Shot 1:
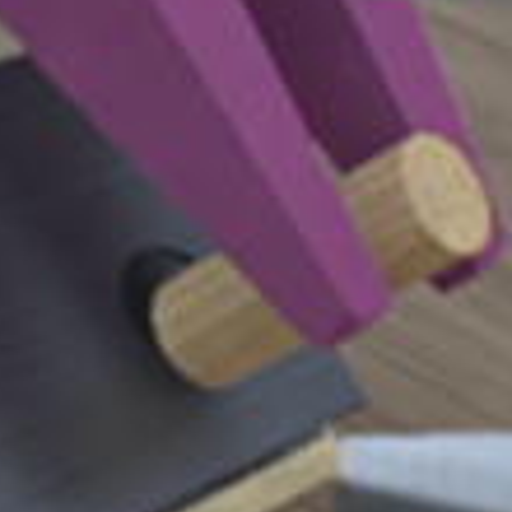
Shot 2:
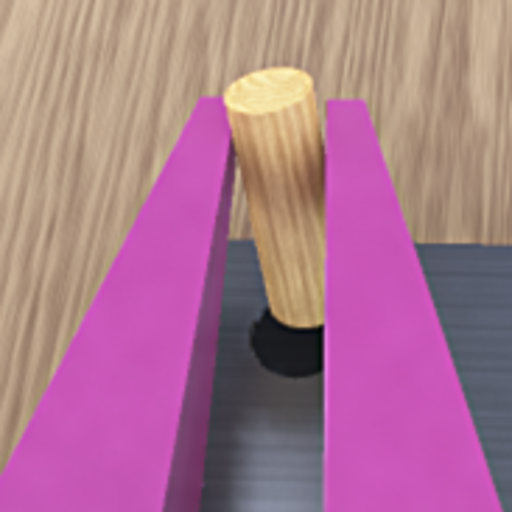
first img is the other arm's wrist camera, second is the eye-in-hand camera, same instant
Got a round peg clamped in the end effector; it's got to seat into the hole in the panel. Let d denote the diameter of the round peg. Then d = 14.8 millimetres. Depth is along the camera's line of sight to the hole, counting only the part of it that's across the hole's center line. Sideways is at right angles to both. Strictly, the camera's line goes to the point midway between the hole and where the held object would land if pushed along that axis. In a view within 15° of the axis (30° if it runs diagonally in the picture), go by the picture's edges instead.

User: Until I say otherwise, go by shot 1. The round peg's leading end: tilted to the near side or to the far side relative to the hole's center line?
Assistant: Near side
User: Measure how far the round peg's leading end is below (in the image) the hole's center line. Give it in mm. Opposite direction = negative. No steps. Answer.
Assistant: 5
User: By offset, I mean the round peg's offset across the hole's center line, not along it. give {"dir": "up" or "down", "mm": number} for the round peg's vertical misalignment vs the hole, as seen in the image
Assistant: {"dir": "down", "mm": 5}
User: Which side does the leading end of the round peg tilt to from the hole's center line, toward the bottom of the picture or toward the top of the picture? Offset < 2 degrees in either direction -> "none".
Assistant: Up
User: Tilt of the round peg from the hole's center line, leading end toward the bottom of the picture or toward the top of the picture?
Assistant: Up
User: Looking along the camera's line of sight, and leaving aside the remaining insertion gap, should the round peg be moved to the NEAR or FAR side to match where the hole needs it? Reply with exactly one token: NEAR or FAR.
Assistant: FAR
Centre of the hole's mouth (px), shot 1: (175, 302)
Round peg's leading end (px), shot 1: (198, 332)
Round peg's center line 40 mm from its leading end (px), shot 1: (435, 199)
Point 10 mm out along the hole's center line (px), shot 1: (214, 264)
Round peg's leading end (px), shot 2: (310, 296)
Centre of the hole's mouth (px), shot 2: (296, 336)
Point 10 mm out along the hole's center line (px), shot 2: (295, 294)
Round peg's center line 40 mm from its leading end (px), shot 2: (269, 98)
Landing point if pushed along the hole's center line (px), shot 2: (310, 310)
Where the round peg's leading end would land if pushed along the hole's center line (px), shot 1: (185, 345)
